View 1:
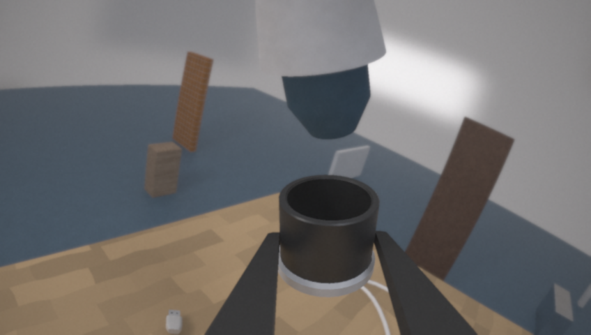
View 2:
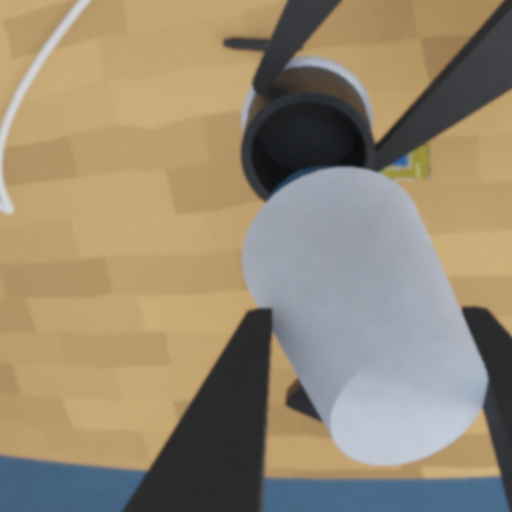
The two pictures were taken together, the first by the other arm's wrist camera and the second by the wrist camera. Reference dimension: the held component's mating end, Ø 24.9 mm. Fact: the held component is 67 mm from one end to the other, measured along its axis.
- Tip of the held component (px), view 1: [332, 128]
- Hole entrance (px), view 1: [329, 196]
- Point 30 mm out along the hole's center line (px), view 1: [333, 108]
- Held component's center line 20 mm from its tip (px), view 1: [323, 65]
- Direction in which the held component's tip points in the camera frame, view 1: [0.17, 0.84, 0.52]
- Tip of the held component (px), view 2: [308, 199]
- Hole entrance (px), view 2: [308, 157]
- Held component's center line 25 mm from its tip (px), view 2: [337, 258]
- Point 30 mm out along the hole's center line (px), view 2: [309, 212]
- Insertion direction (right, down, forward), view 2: [0.02, -0.43, 0.90]
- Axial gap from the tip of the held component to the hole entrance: 24 mm
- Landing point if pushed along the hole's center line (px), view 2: [307, 157]
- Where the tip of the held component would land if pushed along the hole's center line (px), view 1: [329, 195]
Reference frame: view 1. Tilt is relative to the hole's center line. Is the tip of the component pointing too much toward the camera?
No
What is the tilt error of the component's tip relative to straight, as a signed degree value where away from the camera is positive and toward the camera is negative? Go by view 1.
+8°
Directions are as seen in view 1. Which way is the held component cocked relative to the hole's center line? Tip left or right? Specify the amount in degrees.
9 degrees right
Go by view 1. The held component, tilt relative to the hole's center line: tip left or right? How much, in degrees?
9 degrees right
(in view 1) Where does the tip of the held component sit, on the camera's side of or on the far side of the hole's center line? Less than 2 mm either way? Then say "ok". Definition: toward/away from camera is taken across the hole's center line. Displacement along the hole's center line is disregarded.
ok
